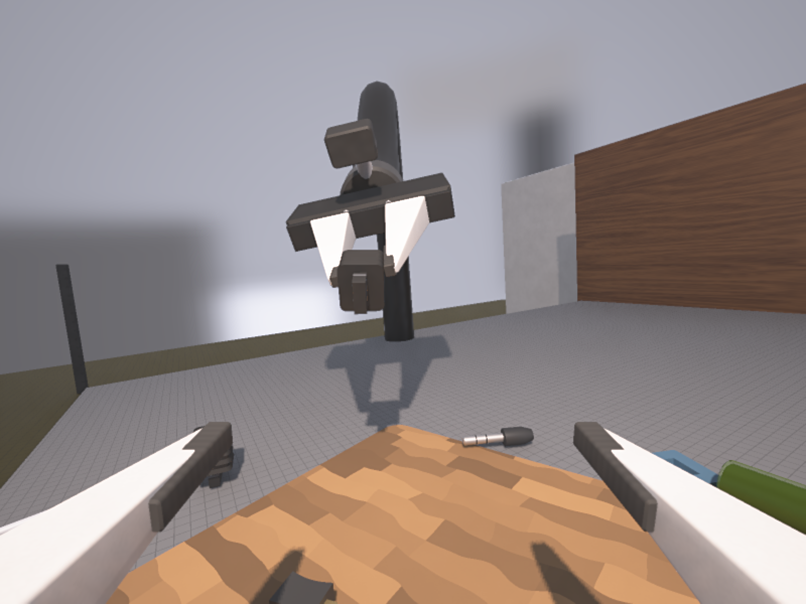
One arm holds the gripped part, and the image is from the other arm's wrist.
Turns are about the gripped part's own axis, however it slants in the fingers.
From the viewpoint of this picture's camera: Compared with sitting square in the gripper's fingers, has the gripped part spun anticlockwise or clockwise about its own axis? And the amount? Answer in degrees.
Clockwise, 12 degrees
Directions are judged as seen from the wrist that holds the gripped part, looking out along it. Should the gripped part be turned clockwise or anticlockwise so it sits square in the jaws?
Clockwise
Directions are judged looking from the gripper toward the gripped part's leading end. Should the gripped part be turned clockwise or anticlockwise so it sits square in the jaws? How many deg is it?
Clockwise, 12 degrees
